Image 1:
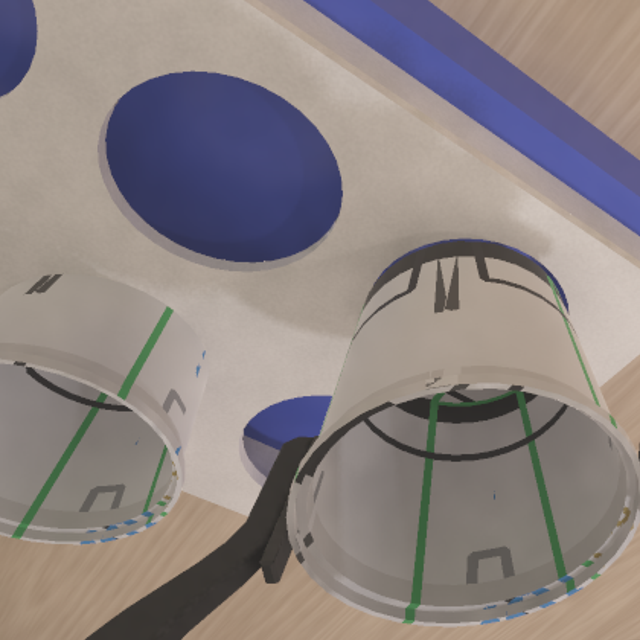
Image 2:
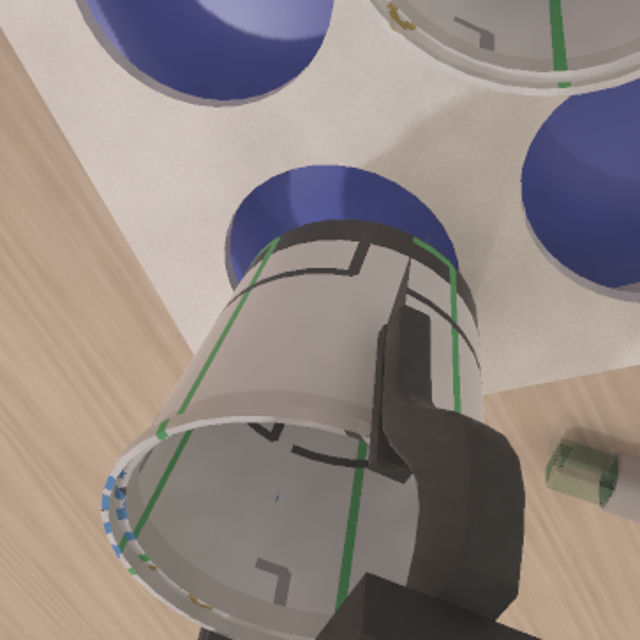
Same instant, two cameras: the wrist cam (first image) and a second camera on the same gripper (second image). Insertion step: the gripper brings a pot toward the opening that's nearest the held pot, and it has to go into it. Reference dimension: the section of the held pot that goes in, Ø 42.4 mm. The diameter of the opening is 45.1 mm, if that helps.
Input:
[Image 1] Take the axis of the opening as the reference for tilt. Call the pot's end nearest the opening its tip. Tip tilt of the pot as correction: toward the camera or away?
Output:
As correction, the tip should be tilted 4.9° toward the camera.
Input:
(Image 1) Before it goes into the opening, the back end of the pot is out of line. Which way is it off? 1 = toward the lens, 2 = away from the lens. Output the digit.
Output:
1
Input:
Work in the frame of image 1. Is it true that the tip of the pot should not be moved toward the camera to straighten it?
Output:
No
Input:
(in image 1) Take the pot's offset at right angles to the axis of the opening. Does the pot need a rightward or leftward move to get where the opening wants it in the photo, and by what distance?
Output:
Rightward, 0.8 mm
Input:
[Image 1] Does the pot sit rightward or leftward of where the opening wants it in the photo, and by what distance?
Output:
Leftward, 0.8 mm
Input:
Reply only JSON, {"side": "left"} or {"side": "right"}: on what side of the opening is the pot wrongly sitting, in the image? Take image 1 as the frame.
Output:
{"side": "left"}
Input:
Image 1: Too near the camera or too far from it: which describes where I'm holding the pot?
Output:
Too near the camera.
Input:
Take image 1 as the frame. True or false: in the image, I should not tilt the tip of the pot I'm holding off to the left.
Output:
True
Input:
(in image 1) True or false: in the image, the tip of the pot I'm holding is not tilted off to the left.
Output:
False
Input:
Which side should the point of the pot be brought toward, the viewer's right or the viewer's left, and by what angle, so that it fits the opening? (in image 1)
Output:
The viewer's right, 4.3°
